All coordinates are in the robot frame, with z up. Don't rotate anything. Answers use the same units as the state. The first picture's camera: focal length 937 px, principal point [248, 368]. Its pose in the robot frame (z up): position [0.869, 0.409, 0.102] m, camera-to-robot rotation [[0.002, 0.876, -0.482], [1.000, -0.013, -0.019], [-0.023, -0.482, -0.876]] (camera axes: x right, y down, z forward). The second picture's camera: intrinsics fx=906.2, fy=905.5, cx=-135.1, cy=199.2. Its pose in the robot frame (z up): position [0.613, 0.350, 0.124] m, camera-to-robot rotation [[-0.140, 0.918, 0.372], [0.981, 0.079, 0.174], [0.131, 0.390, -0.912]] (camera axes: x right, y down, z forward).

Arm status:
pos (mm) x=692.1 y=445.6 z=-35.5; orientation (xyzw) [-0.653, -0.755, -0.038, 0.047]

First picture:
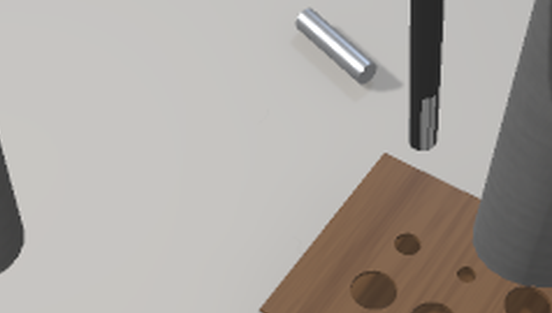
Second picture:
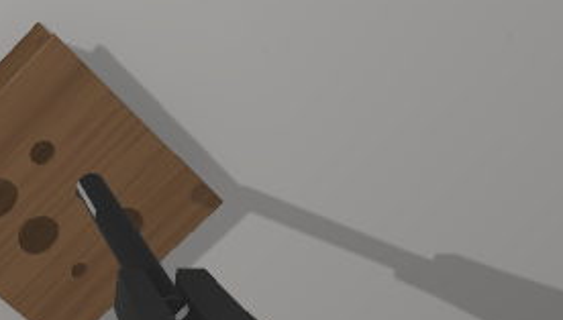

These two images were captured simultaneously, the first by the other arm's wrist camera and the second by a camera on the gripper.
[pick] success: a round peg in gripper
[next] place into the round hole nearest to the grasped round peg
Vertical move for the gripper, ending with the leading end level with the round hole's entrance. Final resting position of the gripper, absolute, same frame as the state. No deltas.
x=692.1 y=445.6 z=-75.5
